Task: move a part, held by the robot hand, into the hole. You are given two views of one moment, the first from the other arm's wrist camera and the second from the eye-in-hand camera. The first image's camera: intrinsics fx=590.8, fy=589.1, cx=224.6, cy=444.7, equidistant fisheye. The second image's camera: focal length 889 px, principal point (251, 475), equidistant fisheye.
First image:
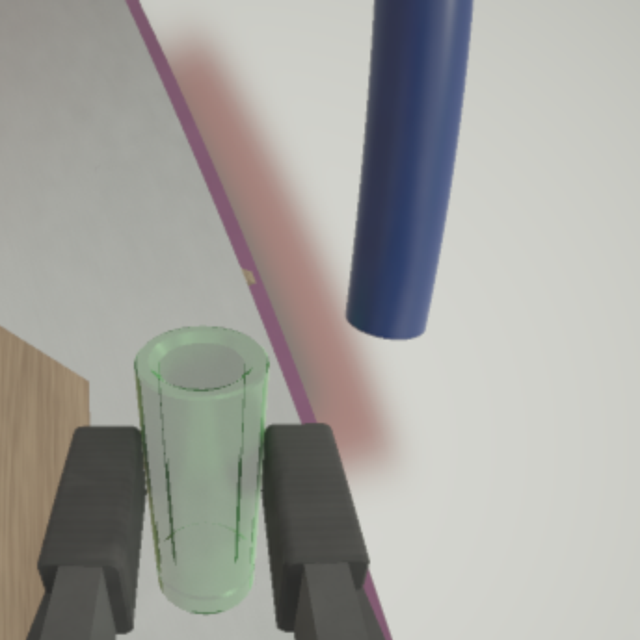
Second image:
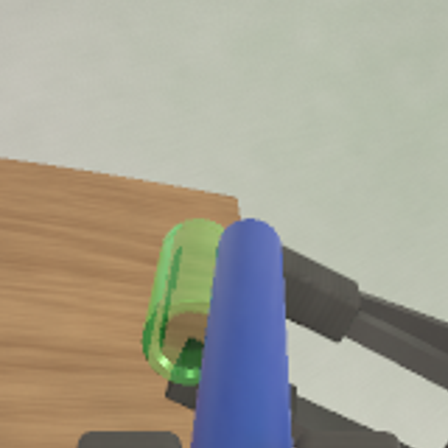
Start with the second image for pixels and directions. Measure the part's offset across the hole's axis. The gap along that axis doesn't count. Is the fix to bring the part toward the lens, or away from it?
Away from the lens, 23.4 mm.
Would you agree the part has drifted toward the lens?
Yes
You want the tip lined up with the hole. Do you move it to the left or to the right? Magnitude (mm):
left, 10.7 mm
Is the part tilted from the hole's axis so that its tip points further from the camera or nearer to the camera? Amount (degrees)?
further, 0.6°
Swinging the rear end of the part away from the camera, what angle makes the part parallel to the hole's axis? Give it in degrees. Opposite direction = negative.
0.6
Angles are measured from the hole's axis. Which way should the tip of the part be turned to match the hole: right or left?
Left
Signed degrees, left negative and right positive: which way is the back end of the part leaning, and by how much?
-1.7°
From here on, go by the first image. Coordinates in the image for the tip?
(385, 320)
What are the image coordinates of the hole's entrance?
(201, 357)
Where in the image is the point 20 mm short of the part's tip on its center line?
(405, 182)
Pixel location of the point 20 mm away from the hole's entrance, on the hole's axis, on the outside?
(200, 225)
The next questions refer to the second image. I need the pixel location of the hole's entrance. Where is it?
(189, 344)
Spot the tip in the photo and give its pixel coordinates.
(249, 248)
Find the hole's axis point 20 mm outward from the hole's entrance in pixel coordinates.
(185, 392)
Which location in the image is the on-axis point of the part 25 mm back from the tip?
(247, 301)
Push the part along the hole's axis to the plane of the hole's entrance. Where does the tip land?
(249, 236)
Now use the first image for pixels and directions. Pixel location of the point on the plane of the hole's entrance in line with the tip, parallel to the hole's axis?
(378, 361)
